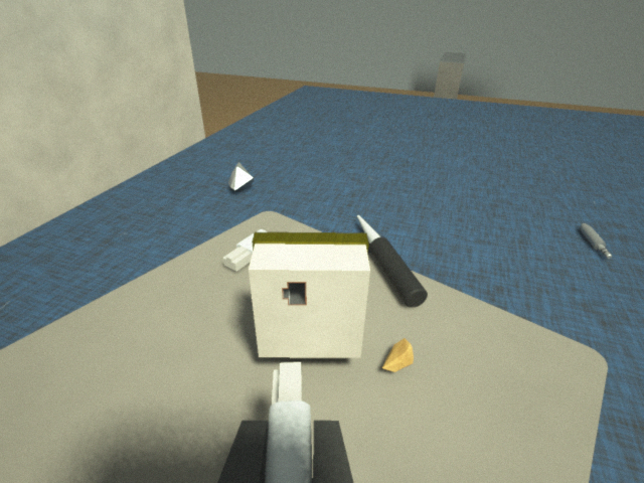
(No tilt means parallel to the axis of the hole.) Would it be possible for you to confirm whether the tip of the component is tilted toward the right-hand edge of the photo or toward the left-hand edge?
It is tilted toward the left-hand edge.

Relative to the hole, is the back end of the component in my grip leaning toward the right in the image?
Yes
